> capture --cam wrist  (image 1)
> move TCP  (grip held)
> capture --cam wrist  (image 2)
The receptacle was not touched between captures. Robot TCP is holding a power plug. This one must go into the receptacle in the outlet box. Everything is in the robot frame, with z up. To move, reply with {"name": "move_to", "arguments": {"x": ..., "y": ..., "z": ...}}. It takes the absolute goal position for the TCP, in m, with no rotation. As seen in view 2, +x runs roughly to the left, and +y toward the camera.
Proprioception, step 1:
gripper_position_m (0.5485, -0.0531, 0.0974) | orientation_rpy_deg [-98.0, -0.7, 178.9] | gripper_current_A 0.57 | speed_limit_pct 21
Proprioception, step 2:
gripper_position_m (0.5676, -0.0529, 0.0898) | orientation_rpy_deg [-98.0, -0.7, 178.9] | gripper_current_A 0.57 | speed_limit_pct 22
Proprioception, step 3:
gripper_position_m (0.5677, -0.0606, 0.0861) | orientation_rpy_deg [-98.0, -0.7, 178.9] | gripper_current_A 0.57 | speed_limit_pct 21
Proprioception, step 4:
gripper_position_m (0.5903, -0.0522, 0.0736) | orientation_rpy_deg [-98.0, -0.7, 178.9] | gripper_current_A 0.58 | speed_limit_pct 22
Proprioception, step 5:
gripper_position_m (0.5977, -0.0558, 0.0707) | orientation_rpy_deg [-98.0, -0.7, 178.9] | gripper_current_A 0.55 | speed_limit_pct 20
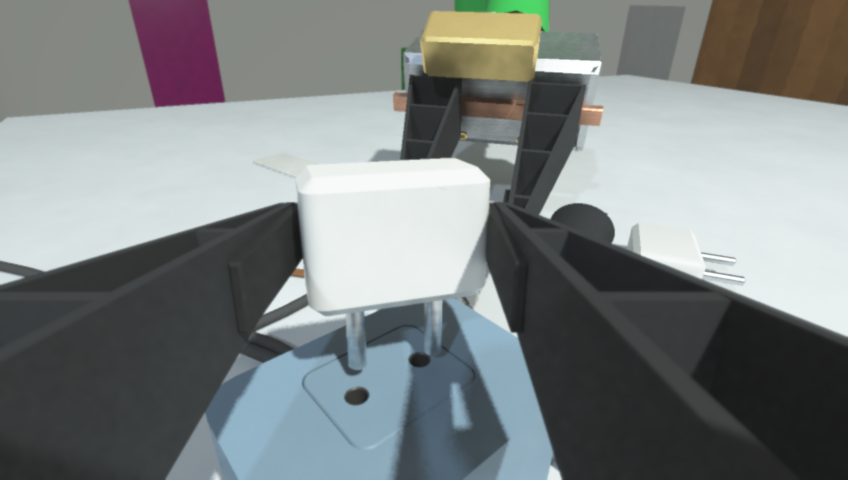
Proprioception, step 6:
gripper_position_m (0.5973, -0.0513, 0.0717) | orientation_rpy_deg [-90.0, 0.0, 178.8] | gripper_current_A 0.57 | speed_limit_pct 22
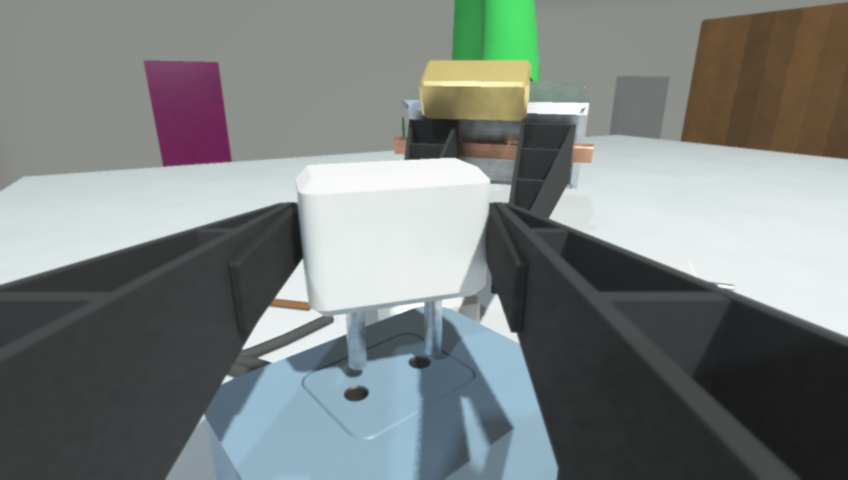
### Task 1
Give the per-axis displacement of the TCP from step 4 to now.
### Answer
(0.0070, 0.0009, -0.0019)
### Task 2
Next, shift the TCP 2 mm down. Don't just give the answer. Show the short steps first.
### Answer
Now at (0.5973, -0.0513, 0.0717)
Move by (0.0000, 0.0000, -0.0020)
x: 0.5973 + 0.0000 = 0.5973
y: -0.0513 + 0.0000 = -0.0513
z: 0.0717 - 0.0020 = 0.0697
=> {"name": "move_to", "arguments": {"x": 0.5973, "y": -0.0513, "z": 0.0697}}
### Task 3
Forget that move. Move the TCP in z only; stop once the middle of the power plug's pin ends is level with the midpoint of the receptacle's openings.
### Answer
{"name": "move_to", "arguments": {"x": 0.5973, "y": -0.0513, "z": 0.0684}}
